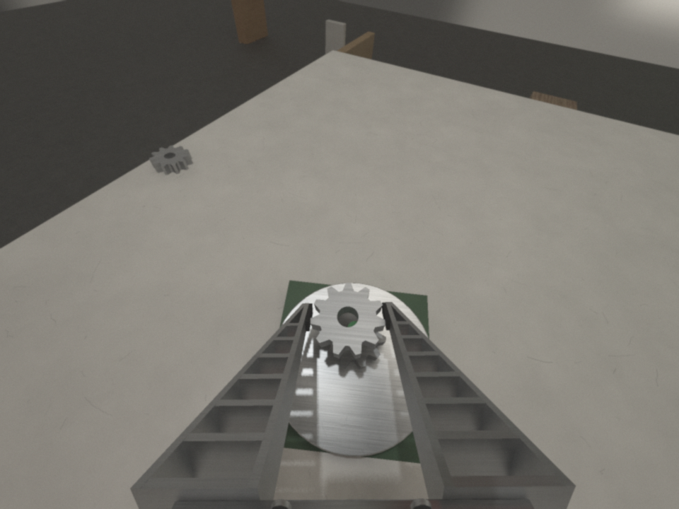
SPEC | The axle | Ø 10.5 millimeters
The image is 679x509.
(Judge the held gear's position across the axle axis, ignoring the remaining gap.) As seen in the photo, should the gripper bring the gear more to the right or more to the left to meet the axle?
It should bring it more to the right.

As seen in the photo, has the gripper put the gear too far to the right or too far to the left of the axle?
It has put it too far to the left.

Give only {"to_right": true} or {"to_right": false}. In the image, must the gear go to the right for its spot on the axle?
{"to_right": true}
